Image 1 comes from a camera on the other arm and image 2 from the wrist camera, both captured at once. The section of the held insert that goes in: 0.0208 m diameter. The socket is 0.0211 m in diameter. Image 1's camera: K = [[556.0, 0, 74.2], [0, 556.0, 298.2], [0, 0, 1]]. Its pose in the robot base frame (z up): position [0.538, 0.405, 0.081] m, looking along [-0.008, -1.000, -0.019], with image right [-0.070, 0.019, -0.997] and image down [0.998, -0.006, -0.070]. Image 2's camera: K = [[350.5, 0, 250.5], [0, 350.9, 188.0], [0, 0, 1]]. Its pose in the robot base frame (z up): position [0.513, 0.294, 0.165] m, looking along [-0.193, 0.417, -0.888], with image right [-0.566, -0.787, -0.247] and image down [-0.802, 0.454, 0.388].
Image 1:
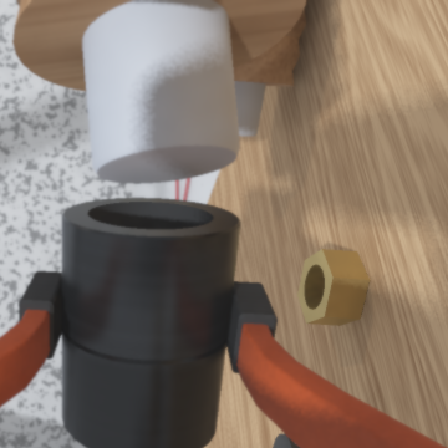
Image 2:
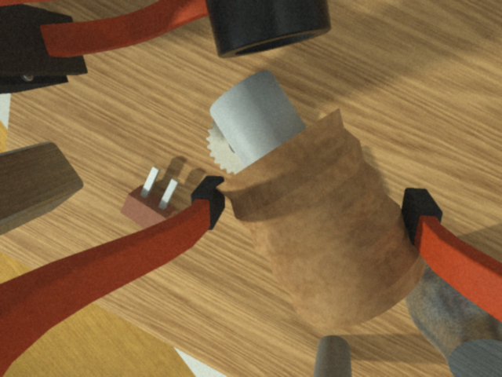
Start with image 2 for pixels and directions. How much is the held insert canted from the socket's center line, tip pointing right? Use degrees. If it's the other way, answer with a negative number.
-21

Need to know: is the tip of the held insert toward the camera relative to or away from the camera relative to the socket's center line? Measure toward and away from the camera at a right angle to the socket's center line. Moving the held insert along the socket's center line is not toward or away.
away

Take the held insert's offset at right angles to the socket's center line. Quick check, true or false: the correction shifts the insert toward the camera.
True

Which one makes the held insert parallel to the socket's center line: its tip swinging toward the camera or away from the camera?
toward

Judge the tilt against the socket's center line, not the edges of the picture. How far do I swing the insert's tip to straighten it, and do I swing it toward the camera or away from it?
11°, toward the camera
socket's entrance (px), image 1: (149, 214)
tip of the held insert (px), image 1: (165, 166)
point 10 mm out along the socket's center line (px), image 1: (153, 153)
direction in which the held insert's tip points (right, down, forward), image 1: [0.08, 1.00, -0.03]
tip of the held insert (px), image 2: (239, 91)
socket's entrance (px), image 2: (273, 44)
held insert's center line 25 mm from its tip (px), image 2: (287, 166)
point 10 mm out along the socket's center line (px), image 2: (281, 83)
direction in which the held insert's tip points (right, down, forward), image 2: [-0.54, -0.84, -0.05]
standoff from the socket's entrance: 9.6 mm
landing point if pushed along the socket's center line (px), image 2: (231, 56)
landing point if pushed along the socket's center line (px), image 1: (161, 232)
